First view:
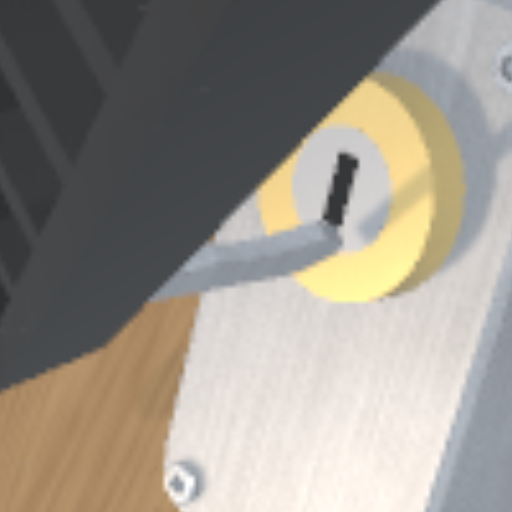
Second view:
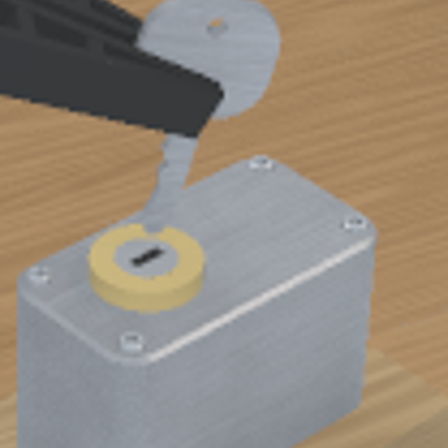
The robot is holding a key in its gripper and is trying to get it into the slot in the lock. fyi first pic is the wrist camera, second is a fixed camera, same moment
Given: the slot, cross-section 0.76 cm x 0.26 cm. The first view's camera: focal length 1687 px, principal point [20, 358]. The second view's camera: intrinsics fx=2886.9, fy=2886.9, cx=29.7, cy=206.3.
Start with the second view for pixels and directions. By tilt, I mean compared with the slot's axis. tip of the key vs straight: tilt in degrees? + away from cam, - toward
+2.7°
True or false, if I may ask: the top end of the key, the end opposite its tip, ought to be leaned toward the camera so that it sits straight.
False
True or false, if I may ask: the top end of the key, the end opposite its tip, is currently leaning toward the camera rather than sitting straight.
True
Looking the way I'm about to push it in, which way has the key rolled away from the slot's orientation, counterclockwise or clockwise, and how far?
Clockwise, 31.7°.
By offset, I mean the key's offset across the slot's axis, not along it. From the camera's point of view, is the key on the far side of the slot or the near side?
The far side
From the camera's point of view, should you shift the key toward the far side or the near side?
The near side
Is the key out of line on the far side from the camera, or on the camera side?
On the far side from the camera, 5.0 mm.
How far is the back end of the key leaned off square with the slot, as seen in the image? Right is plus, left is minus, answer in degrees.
12.2°
